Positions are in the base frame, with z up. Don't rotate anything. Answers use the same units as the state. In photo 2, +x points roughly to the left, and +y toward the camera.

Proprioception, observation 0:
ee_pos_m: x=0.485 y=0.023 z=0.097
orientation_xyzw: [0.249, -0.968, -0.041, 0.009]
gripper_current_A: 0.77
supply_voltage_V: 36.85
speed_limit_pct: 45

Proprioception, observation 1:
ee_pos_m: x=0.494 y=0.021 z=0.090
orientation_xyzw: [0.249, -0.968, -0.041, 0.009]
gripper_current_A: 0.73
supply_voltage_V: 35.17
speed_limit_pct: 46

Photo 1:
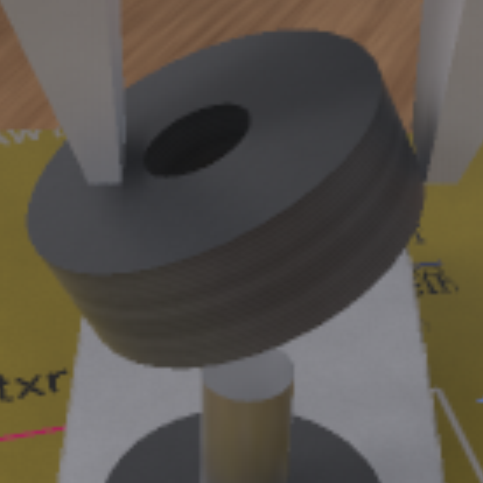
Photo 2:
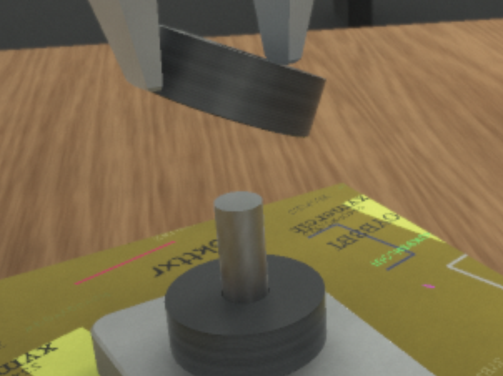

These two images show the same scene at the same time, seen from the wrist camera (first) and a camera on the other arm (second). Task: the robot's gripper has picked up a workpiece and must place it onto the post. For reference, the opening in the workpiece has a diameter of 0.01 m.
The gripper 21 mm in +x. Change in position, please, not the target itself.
x=0.021 y=0.000 z=0.000

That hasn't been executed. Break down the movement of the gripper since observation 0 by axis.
x=0.009 y=-0.002 z=-0.007
